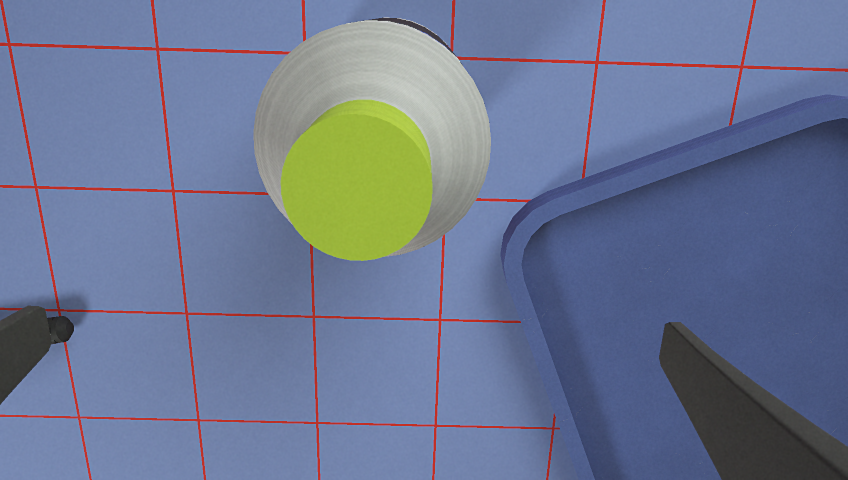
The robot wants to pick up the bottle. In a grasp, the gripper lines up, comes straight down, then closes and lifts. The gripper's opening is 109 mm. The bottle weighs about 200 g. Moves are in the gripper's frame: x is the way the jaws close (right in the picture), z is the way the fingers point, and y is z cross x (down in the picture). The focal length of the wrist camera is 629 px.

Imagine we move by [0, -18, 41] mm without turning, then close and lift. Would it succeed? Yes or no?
Yes

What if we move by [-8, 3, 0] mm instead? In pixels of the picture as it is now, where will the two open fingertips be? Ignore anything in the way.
[8, 340] and [617, 354]
